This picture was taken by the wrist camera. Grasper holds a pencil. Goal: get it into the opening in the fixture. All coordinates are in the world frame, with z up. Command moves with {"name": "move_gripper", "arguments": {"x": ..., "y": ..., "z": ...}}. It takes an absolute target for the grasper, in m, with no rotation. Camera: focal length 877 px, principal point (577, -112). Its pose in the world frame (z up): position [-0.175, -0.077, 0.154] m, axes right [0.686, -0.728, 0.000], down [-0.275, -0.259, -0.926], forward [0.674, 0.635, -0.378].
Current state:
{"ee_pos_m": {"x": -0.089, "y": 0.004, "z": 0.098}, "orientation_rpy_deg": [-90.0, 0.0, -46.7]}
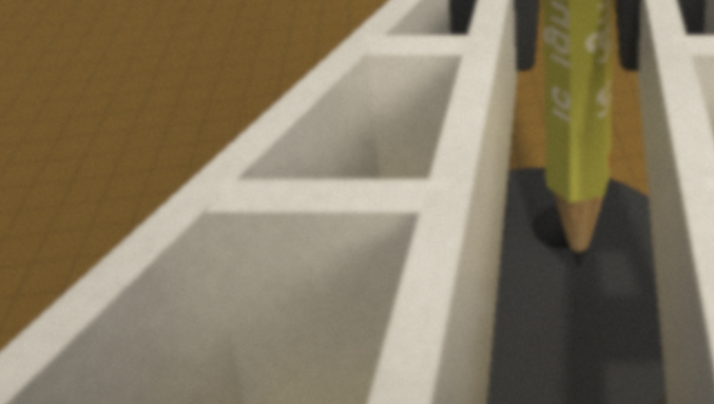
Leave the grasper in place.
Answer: {"name": "move_gripper", "arguments": {"x": -0.089, "y": 0.004, "z": 0.098}}
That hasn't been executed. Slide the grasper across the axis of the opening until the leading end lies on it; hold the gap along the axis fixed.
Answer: {"name": "move_gripper", "arguments": {"x": -0.082, "y": 0.014, "z": 0.098}}
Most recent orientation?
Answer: [-90.0, 0.0, -46.7]
